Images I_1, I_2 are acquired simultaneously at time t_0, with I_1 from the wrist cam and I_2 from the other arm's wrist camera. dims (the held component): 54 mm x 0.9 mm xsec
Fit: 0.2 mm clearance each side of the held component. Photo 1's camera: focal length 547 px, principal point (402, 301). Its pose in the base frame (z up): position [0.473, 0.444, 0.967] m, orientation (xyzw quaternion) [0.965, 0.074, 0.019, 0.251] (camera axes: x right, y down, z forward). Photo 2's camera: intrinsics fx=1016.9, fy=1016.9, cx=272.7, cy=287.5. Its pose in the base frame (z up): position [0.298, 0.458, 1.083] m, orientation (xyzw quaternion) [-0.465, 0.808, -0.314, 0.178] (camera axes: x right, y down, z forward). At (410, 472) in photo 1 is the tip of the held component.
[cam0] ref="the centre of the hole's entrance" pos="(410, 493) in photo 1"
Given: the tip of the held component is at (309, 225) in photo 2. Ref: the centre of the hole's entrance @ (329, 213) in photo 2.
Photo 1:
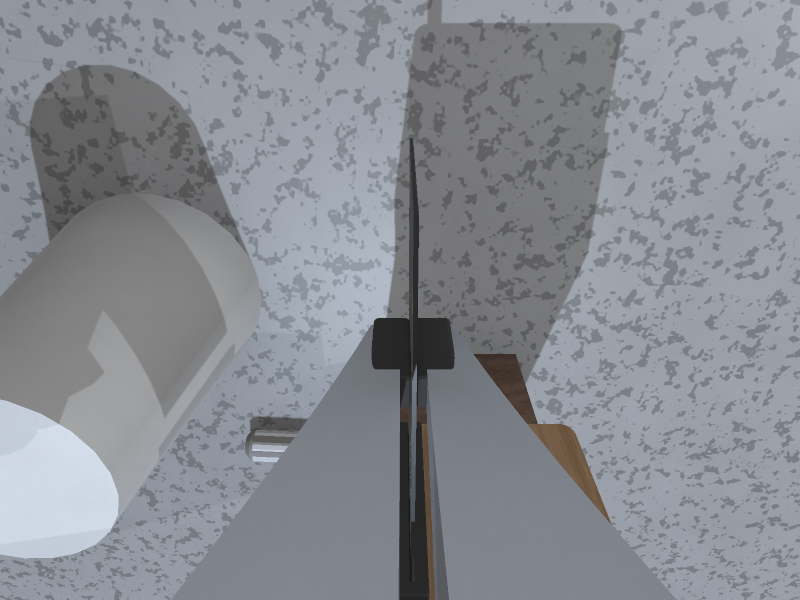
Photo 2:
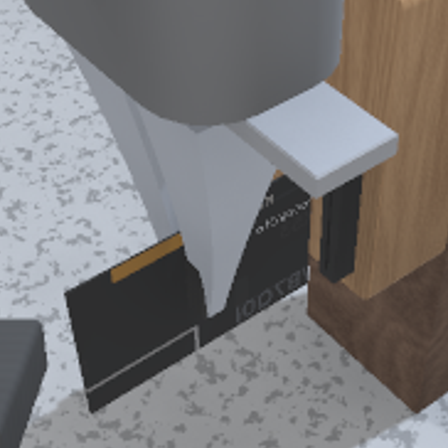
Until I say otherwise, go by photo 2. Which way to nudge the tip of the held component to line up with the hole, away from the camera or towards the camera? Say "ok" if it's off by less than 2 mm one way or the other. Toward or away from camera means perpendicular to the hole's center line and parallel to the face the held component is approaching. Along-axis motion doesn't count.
ok

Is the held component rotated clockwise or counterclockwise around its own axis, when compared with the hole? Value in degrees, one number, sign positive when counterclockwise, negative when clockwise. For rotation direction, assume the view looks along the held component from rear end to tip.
0
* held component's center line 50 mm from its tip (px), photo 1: (412, 319)
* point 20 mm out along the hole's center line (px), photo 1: (411, 441)
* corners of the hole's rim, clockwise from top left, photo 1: (407, 430), (411, 430), (414, 577), (409, 577)
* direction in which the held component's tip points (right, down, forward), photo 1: [0.00, 0.87, 0.49]
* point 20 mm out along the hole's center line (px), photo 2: (281, 241)
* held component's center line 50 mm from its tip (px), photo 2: (182, 298)
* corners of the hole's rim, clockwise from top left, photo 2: (332, 149), (335, 151), (327, 270), (324, 268)
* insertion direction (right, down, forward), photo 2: [0.78, -0.46, 0.43]
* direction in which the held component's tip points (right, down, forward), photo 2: [0.78, -0.46, 0.43]
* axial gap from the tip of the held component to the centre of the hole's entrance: 9 mm
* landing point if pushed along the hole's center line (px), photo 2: (329, 213)
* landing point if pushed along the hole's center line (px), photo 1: (410, 493)
